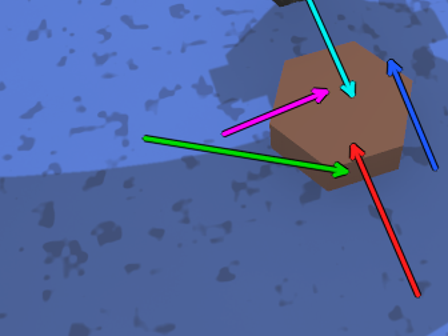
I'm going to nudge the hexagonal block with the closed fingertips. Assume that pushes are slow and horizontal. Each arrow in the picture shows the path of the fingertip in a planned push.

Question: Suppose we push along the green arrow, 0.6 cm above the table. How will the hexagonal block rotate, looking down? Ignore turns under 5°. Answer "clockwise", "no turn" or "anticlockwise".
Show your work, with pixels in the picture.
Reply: The push goes from (145, 138) to (345, 171).
In the picture, it goes mostly right.
The center of mass is at (341, 114).
The push's line passes below the center of mass.
Pushing right, below the center of mass, turns it counterclockwise.
Answer: anticlockwise
